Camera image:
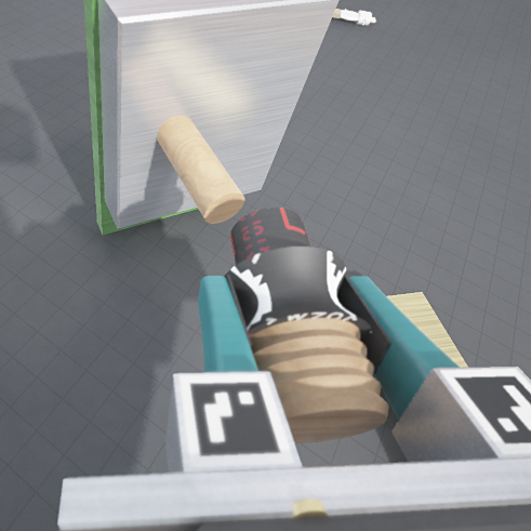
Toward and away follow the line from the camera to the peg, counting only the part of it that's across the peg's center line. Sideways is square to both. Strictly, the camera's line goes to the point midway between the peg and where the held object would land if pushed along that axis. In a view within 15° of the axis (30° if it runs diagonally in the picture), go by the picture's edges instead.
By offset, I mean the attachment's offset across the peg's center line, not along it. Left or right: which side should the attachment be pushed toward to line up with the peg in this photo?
left

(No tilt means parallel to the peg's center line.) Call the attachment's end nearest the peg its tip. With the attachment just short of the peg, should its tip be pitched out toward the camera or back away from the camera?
Out toward the camera

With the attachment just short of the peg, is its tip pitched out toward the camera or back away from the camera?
Back away from the camera

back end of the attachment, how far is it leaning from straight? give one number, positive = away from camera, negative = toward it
-14°

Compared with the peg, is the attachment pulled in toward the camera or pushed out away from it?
Pulled in

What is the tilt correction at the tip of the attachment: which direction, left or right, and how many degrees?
Left, 15°
